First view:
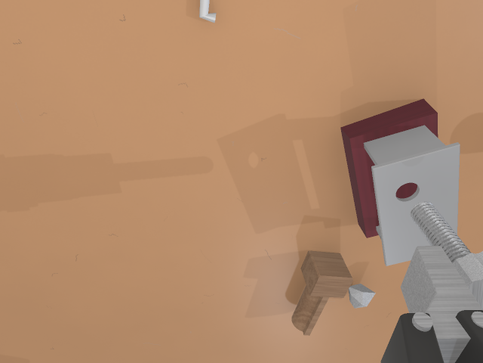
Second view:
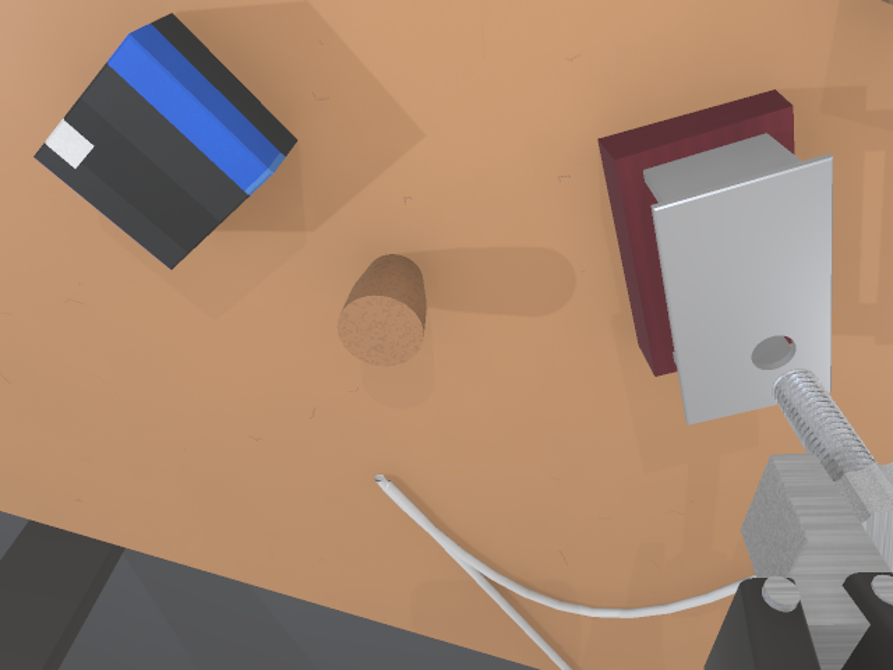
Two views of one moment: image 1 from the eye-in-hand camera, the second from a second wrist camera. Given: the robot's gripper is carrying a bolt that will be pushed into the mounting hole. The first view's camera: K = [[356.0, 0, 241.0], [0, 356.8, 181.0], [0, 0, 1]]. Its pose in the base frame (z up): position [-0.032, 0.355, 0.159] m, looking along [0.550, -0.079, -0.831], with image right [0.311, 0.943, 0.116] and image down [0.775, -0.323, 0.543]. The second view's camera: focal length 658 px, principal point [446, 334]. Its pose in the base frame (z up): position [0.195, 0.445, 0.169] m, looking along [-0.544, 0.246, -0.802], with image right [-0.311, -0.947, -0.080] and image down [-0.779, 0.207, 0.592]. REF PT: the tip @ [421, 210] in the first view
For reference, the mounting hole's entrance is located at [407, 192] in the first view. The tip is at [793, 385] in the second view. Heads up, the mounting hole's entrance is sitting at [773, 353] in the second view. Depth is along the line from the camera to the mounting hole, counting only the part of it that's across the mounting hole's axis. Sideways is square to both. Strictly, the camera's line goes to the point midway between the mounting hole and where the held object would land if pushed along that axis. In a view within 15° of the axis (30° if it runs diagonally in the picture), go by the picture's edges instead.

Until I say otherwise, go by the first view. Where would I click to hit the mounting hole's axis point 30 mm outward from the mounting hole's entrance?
[441, 240]
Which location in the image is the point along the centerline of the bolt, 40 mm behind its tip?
[479, 289]
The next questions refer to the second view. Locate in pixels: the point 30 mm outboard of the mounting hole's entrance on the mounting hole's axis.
[834, 441]
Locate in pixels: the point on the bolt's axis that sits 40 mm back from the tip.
[888, 531]
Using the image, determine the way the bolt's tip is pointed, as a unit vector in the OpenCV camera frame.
[0.02, -0.57, 0.82]
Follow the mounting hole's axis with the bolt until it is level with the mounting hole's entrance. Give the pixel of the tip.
[771, 352]
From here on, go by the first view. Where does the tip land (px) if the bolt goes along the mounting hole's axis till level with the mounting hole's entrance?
[408, 192]
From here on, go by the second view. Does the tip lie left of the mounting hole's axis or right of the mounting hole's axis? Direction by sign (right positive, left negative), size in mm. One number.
-0.4
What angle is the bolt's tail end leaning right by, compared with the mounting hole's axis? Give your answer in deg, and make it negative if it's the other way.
-1
